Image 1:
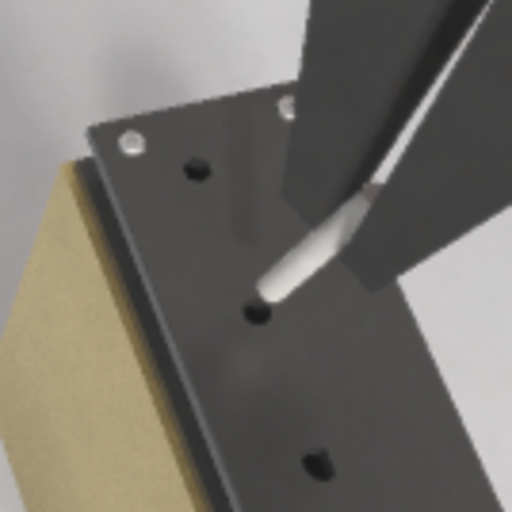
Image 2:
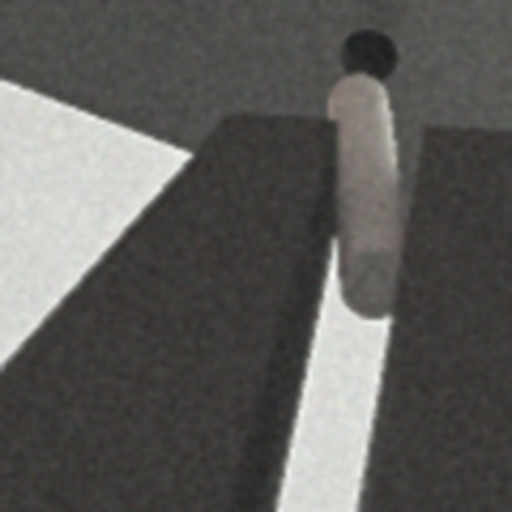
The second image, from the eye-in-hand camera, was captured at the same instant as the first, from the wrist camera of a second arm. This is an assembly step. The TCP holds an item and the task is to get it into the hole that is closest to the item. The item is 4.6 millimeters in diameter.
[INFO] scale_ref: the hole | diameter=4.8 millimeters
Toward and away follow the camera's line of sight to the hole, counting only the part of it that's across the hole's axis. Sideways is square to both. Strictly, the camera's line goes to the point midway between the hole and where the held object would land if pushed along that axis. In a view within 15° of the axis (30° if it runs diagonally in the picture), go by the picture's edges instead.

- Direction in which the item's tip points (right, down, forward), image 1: [-0.27, 0.43, 0.86]
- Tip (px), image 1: (271, 288)
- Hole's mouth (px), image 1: (256, 311)
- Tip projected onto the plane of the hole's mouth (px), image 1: (257, 311)
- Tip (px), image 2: (358, 102)
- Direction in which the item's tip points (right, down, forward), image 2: [-0.09, -0.18, 0.98]
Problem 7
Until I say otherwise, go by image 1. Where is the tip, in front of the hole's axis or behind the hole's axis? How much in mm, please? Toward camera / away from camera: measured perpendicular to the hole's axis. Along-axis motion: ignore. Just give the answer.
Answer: Behind, 0.1 mm
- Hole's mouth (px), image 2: (369, 56)
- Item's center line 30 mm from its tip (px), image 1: (366, 205)
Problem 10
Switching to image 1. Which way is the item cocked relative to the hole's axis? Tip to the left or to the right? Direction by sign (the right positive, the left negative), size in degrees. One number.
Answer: -11
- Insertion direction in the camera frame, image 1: [-0.07, 0.47, 0.88]
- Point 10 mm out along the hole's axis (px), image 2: (355, 114)
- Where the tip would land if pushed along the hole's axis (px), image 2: (369, 55)
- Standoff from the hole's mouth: 8.3 mm
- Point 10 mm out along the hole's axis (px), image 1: (273, 283)
